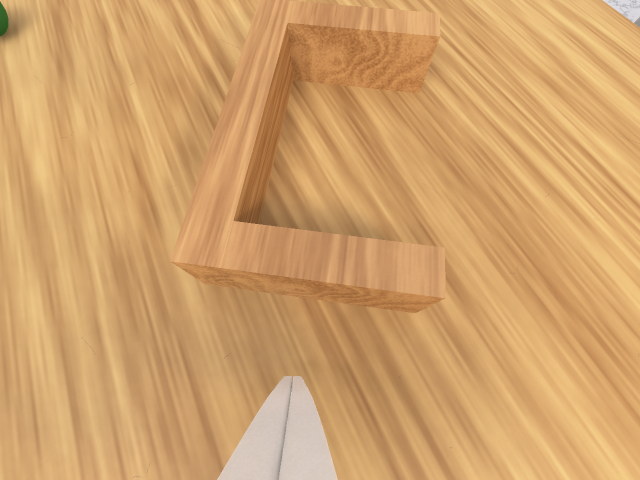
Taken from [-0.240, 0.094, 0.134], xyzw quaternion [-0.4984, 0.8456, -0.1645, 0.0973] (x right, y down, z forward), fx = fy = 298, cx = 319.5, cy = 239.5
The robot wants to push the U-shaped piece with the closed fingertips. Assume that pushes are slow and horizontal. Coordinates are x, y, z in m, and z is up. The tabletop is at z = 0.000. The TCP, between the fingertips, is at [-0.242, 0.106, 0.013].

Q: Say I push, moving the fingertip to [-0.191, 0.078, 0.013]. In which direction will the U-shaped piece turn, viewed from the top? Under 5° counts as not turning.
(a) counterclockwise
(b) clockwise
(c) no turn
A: c

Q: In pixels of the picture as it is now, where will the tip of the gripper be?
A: [297, 237]

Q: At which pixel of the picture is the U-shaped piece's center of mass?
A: [300, 136]

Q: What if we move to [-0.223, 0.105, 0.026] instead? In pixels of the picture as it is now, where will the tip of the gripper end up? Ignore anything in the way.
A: [266, 329]

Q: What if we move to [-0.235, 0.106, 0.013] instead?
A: [284, 363]

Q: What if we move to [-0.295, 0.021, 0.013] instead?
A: [569, 397]
